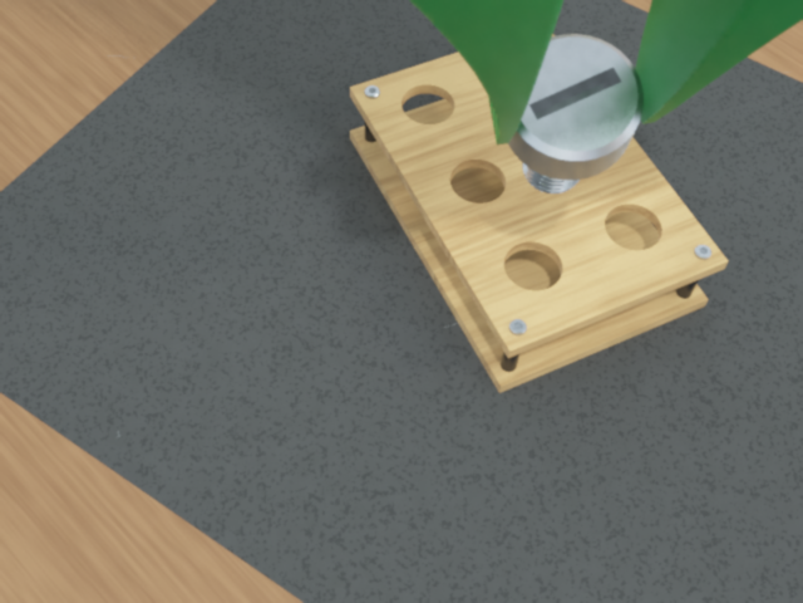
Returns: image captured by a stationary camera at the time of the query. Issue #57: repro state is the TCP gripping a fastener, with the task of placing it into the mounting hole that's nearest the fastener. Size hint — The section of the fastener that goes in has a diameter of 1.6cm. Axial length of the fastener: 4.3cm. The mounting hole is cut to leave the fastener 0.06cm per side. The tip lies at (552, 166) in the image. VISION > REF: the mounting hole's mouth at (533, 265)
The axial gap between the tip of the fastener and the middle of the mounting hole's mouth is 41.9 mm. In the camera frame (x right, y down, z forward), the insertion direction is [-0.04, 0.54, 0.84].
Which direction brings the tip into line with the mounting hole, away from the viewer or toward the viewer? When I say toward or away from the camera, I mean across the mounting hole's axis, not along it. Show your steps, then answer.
Tip at (552, 166), mounting hole at (533, 265)
Gap along the axis ≈ 41.9 mm
Pushed straight in, it lands at (529, 259)
Its miss has a component of 5.3 px away from the viewer
Scale that way ≈ 2.79 px/mm
Offset = 5.3 / 2.79 = 1.9 mm
Answer: Toward
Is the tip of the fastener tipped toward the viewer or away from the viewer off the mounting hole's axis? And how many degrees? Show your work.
If it were straight, the fastener would be seen about 41° from end-on
It's seen about 23° from end-on
Its rear end leans 41 - 23 = 18° toward the viewer, so its tip points away from the viewer
Answer: Away, 18°
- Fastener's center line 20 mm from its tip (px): (562, 135)
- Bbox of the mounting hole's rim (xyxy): [504, 241, 562, 290]
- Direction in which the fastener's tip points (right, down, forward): [0.02, 0.25, 0.97]
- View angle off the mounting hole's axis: 36°
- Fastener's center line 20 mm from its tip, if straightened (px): (565, 113)
